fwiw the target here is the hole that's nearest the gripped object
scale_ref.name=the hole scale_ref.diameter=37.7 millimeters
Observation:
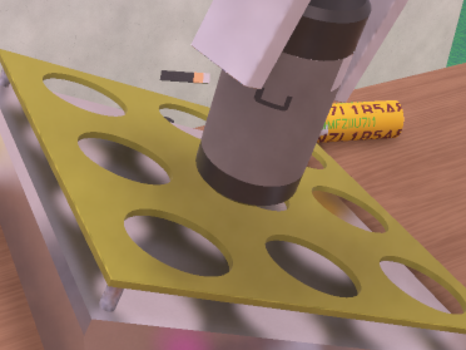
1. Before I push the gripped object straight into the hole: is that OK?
No. Swing the gripped object's tail end 6° to the right and 17° further from the camera, pivoting on its leading end. Move the gripped object 0.93 cm to the left and 0.73 cm further from the camera. Then slide it straight in.
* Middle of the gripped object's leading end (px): (245, 175)
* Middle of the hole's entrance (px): (179, 241)
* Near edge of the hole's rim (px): (166, 264)
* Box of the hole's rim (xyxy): [123, 208, 232, 276]
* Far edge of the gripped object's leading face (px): (254, 151)
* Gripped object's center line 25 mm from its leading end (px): (270, 104)
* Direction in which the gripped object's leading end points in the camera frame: [-0.22, 0.70, 0.67]
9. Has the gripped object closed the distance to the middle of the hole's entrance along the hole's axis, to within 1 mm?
No
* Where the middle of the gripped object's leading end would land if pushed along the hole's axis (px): (201, 263)
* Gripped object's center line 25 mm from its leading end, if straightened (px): (283, 99)
